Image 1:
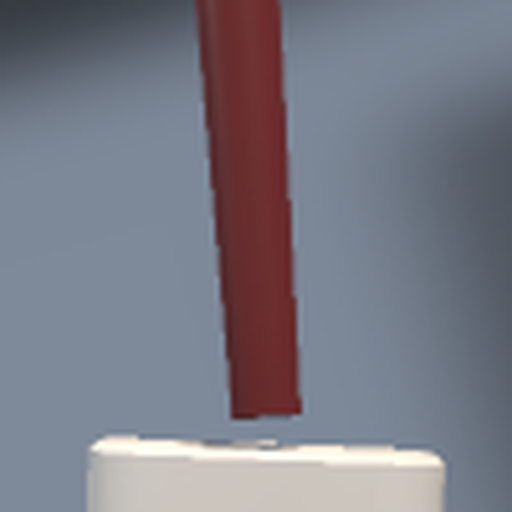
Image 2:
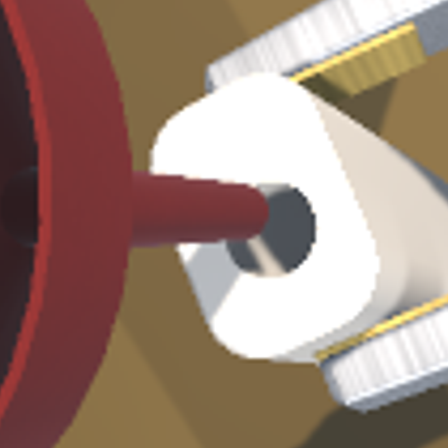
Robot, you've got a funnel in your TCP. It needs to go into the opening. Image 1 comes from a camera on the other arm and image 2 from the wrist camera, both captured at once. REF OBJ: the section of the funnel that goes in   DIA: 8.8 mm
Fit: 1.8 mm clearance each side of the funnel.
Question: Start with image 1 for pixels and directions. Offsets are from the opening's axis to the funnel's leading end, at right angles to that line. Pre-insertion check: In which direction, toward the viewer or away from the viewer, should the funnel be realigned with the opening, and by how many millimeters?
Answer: Toward the viewer, 1.7 mm
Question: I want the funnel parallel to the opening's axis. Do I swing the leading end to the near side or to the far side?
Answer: Far side
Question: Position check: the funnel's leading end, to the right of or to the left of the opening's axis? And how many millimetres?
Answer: Right, 2.7 mm
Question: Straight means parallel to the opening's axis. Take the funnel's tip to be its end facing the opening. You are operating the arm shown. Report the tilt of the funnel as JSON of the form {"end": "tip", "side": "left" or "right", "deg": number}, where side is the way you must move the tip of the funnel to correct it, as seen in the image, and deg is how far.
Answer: {"end": "tip", "side": "left", "deg": 7}
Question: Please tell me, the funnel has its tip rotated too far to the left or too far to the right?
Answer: Too far to the right.
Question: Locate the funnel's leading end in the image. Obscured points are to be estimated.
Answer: (266, 417)
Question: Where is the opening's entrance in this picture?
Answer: (238, 446)
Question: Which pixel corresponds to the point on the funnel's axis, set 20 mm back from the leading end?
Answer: (252, 216)
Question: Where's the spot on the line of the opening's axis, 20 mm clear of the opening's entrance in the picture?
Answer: (246, 242)
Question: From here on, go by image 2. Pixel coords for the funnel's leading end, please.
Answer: (241, 211)
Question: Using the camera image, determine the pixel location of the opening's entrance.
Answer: (269, 229)
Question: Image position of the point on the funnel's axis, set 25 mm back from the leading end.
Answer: (153, 209)
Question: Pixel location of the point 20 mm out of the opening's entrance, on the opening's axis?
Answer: (205, 208)
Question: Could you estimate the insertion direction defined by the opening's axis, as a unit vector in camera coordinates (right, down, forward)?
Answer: [0.39, 0.03, 0.92]
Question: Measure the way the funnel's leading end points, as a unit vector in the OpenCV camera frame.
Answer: [0.39, -0.09, 0.92]
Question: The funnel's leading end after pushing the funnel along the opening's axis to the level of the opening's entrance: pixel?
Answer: (250, 215)
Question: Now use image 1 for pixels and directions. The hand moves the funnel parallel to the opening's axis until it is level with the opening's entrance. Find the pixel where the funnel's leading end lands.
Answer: (265, 446)
